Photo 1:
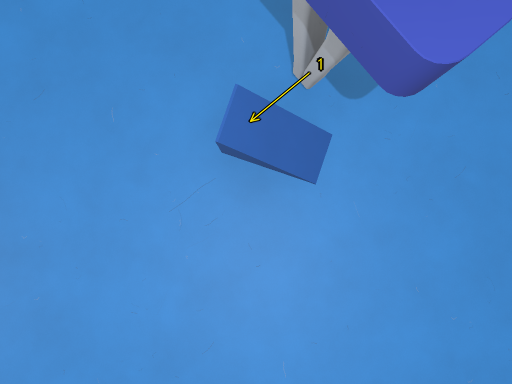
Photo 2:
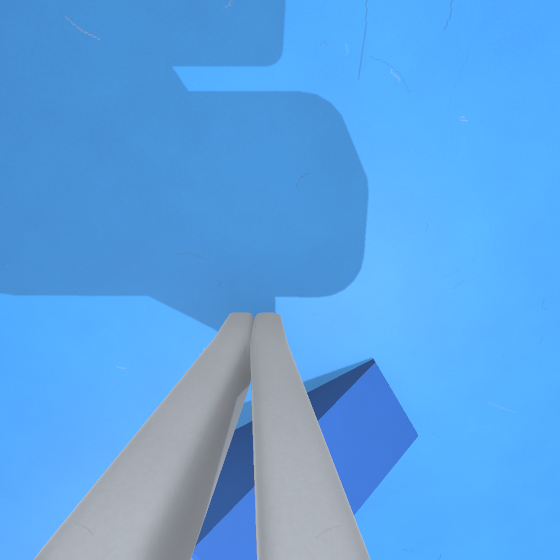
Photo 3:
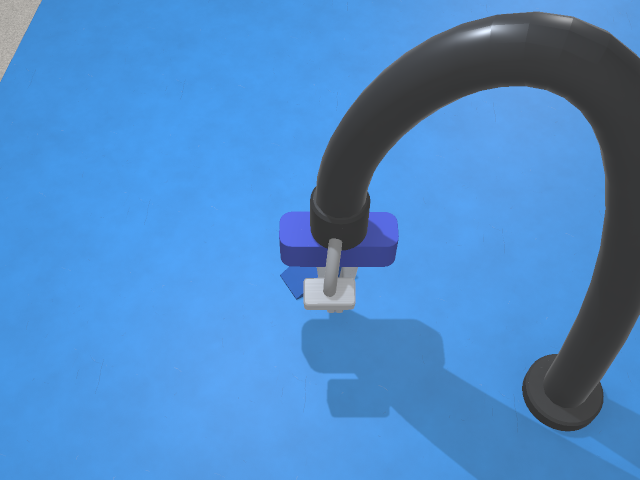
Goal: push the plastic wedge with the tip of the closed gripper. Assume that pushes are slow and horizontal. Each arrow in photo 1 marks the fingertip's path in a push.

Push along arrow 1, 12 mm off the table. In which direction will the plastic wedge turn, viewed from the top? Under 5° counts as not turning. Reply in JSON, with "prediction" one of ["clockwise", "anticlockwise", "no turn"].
{"prediction": "anticlockwise"}

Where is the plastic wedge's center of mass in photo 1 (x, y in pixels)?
[263, 135]
